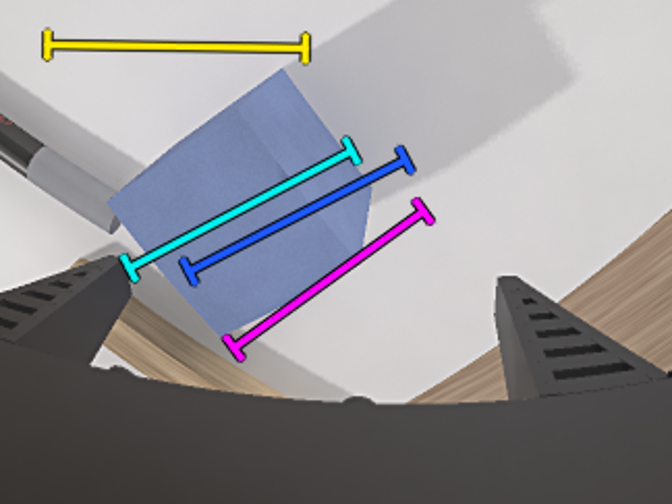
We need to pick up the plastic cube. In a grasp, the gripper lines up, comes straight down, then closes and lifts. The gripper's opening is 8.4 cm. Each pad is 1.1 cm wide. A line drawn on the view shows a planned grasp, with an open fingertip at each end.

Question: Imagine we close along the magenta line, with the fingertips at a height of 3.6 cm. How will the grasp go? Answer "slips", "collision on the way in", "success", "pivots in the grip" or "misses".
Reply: slips
